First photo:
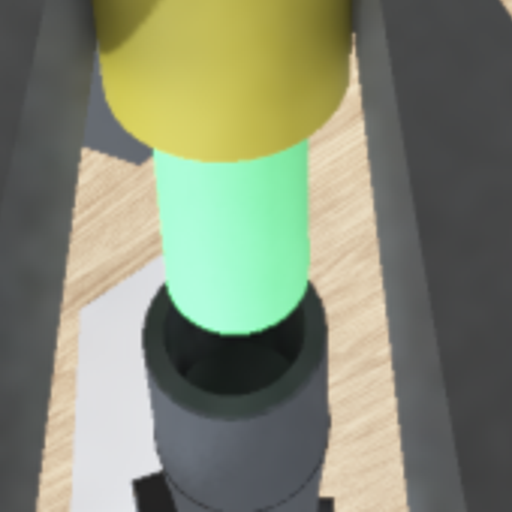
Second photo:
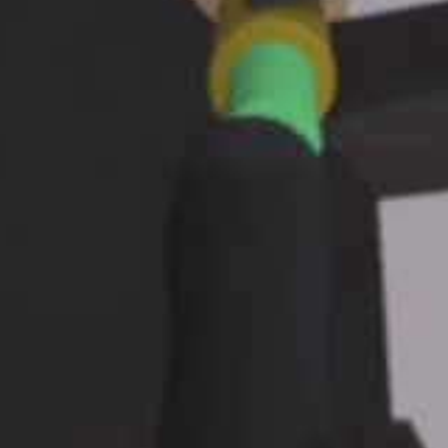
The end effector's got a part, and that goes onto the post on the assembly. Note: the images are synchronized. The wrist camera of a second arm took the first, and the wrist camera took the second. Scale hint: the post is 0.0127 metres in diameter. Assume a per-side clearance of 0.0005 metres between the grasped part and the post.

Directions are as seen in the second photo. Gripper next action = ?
Move the part 2.7 mm to the right. Then push it straight on.
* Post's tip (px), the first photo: [237, 266]
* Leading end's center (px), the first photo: [234, 326]
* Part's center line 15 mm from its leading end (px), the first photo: [241, 417]
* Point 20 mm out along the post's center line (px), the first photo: [244, 400]
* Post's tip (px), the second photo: [272, 144]
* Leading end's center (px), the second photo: [250, 183]
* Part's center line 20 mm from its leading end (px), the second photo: [248, 266]
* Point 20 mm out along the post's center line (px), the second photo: [272, 211]
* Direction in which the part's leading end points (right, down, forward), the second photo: [0.01, -0.56, 0.83]
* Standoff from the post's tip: 12.2 mm
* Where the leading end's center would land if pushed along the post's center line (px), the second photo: [251, 144]
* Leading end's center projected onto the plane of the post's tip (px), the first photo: [229, 242]
